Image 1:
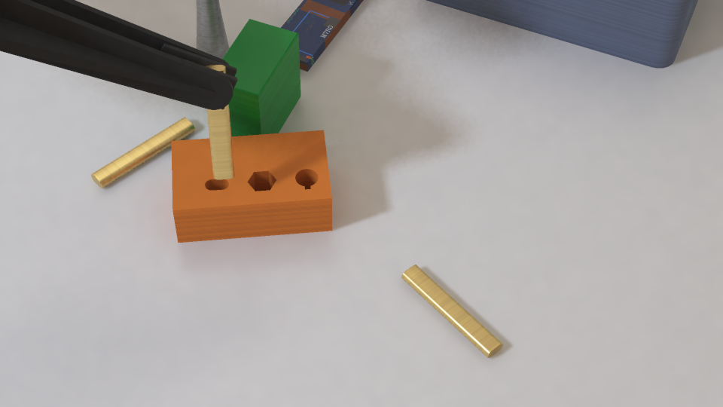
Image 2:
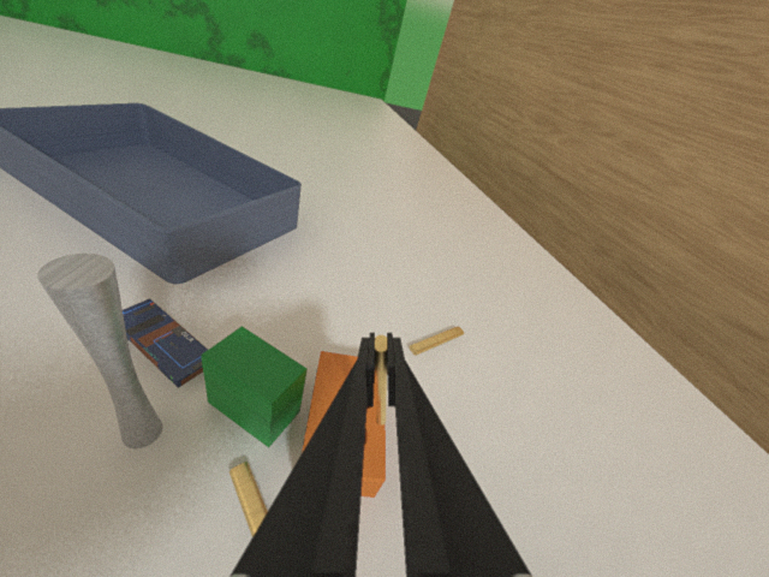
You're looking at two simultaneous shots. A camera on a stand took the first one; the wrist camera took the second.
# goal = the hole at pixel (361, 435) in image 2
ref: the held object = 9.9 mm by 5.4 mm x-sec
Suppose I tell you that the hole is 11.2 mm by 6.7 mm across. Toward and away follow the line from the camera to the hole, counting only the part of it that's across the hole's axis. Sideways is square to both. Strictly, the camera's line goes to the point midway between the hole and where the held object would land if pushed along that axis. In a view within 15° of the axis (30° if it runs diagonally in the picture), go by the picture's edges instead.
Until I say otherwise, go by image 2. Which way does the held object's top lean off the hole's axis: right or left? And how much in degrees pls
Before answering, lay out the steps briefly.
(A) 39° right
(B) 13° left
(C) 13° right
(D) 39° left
Tip at (381, 416)
50 mm back along its center line: (381, 354)
If it were straight, that would be at (408, 357)
The difference has a component of 26.1 px left
At about 2.3 px/mm, that's 26.1 / 2.3 = 11.3 mm
Its top leans asin(11.3 / 50) = 13° that way, so its tip points right
=> B

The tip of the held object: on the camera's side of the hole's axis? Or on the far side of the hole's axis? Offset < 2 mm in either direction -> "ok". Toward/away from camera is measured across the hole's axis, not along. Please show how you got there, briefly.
Image 2: tip at (381, 416), hole at (361, 435)
Image 1: tip at (224, 176), hole at (217, 184)
Let g be the gap along the axis, d the offset away from image 2's camera, and s the offset to the right in image 2
s ≈ 5.6 mm
In image 2 it looks 12.4 mm out along the axis: 0.48 g + 0.88 d - 0.03 s = 12.4
In image 1 it looks 3.3 mm out along the axis: 0.64 g - 0.31 d - 0.7 s = 3.3
Solving: g = 14.4 mm, d = 6.4 mm
=> far side

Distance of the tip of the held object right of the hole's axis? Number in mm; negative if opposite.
5.6
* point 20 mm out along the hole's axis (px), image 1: (213, 156)
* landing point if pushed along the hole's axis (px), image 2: (374, 429)
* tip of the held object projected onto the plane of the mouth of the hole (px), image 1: (226, 196)
